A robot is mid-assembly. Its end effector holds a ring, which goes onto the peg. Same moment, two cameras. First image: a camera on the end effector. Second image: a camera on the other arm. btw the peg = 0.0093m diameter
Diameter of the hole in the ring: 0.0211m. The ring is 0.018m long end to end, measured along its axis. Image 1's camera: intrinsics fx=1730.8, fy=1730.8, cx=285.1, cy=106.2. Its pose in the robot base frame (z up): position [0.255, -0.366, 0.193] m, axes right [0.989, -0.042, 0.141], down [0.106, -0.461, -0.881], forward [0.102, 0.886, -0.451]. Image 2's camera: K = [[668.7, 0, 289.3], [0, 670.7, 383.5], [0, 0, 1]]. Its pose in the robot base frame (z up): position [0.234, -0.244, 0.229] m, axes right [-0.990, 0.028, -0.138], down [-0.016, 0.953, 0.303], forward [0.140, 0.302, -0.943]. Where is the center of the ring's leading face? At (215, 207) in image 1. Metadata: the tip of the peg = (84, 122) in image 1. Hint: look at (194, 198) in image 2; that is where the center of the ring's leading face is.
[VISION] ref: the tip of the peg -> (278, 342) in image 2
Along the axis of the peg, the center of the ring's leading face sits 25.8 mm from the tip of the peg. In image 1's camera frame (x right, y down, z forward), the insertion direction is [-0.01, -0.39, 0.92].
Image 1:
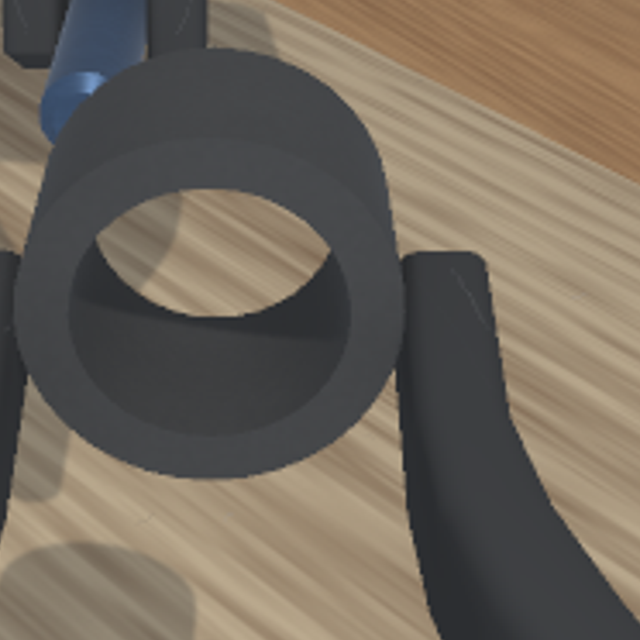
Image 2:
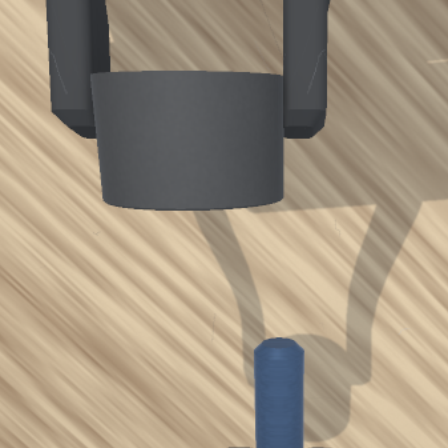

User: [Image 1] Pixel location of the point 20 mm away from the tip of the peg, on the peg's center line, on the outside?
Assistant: (63, 212)
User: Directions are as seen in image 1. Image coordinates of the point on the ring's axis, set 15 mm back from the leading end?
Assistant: (210, 295)
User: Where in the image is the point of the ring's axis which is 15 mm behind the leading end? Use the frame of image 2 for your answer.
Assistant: (189, 98)
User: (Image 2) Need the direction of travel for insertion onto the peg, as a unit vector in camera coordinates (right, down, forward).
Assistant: [0.00, 0.93, 0.38]
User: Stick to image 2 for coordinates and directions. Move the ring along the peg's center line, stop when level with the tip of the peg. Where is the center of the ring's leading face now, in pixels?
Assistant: (202, 348)
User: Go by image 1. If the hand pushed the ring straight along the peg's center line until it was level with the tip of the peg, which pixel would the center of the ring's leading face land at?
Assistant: (221, 90)
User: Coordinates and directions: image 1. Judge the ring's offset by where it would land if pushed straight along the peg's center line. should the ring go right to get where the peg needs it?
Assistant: no
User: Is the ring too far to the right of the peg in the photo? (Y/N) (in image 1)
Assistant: Y
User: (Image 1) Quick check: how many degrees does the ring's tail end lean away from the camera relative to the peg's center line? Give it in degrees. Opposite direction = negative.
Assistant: 0
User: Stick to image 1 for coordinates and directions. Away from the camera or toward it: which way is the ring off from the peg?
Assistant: toward
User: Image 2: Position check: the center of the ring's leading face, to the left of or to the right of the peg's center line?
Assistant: Left
